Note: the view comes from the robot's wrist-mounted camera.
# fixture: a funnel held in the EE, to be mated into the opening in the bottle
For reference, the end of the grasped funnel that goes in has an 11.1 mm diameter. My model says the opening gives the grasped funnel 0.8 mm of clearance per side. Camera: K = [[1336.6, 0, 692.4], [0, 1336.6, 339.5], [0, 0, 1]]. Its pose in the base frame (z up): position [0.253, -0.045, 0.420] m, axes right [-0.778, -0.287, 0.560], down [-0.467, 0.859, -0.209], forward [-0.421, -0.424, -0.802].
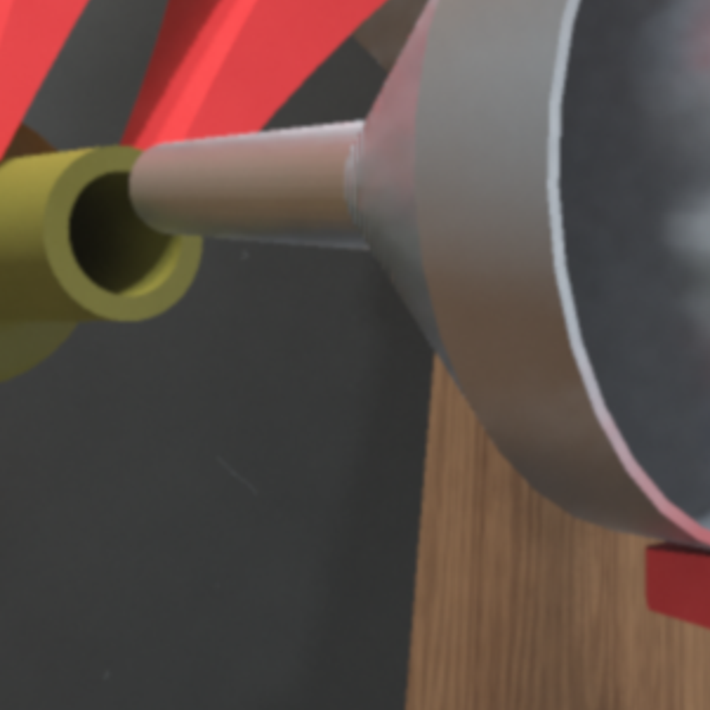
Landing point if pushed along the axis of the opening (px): (124, 193)

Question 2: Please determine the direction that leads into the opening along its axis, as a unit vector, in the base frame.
[0.41, 0.00, -0.91]

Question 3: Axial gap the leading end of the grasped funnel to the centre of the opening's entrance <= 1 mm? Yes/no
No
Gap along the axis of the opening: 8 mm

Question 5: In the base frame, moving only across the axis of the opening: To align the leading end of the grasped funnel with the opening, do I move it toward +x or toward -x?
-x

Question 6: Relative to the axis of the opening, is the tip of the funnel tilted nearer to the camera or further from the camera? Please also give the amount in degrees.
Further, 3°
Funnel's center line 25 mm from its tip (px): (337, 186)
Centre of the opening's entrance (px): (127, 233)

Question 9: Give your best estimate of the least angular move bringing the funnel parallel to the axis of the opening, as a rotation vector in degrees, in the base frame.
[4, -1, 2]
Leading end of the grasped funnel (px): (171, 188)
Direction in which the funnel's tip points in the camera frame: [-0.80, -0.06, 0.59]
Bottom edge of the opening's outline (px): (135, 295)
